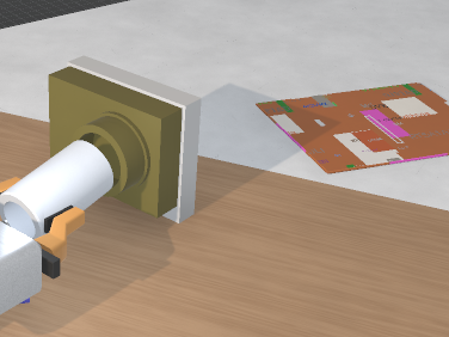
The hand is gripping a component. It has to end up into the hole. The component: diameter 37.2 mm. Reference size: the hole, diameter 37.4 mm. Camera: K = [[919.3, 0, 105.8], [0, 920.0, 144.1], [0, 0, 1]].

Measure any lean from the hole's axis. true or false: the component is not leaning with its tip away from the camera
true

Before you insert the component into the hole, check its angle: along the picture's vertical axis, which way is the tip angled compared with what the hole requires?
Up

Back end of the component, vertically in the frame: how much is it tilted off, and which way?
8°, down

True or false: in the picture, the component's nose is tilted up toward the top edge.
True
